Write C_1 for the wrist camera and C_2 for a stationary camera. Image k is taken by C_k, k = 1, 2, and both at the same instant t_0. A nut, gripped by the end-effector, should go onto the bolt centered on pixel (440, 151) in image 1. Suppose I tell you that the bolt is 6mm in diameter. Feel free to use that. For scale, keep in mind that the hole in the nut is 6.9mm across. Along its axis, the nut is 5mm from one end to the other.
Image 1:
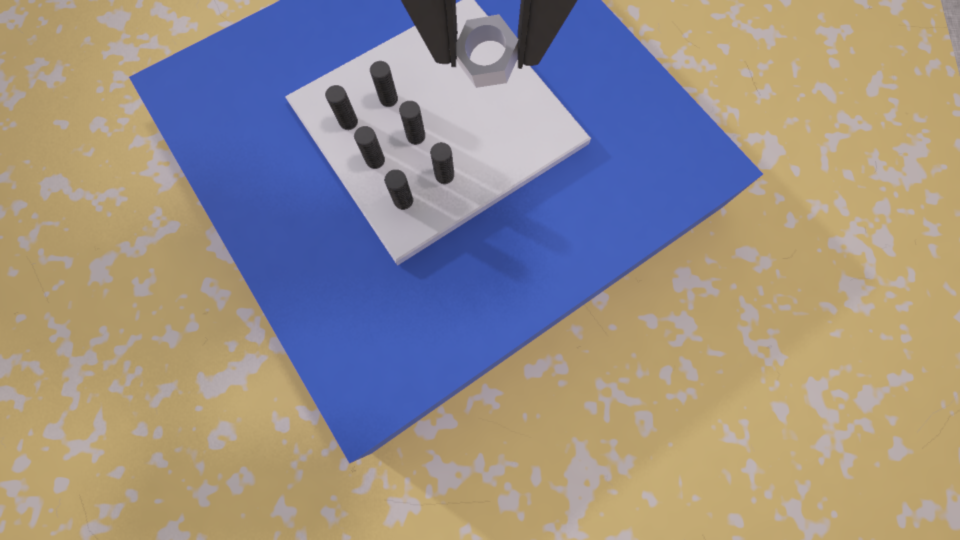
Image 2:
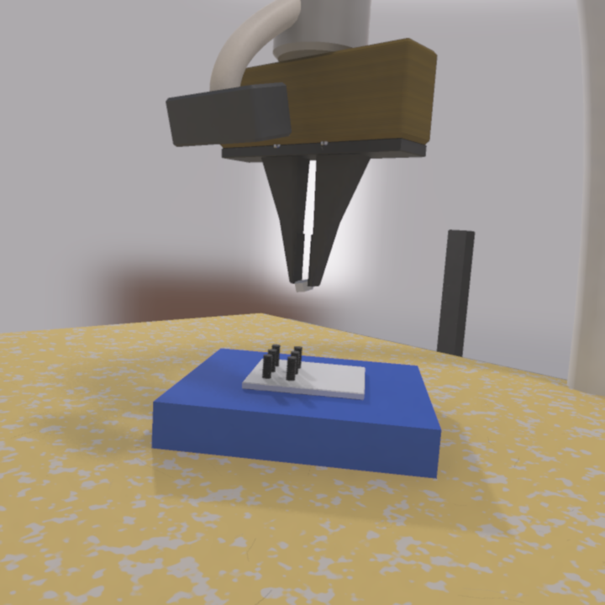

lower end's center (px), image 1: [489, 59]
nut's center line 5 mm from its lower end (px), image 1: [485, 45]
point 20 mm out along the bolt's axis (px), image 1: [433, 105]
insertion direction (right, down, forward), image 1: [-0.01, 0.27, 0.96]
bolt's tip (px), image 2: [291, 357]
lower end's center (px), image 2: [305, 289]
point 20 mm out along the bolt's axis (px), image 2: [294, 323]
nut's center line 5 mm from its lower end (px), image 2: [303, 281]
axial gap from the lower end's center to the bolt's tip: 42 mm
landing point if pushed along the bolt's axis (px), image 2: [300, 362]
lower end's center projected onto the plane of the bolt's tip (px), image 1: [486, 172]
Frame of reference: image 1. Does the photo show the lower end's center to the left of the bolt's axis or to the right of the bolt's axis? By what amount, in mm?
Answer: 12 mm right
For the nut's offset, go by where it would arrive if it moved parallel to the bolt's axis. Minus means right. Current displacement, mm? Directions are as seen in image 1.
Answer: -12 mm
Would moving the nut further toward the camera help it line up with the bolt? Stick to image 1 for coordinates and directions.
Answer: No
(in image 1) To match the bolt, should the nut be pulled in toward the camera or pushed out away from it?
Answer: Pushed out
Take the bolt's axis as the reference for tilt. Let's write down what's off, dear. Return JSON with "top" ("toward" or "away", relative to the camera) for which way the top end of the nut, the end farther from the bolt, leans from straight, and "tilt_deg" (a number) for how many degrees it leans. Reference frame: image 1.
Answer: {"top": "toward", "tilt_deg": 13}
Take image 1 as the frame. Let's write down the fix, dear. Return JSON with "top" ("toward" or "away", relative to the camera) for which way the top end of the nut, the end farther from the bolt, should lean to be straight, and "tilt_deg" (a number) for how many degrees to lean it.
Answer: {"top": "away", "tilt_deg": 13}
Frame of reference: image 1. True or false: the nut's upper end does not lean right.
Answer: true
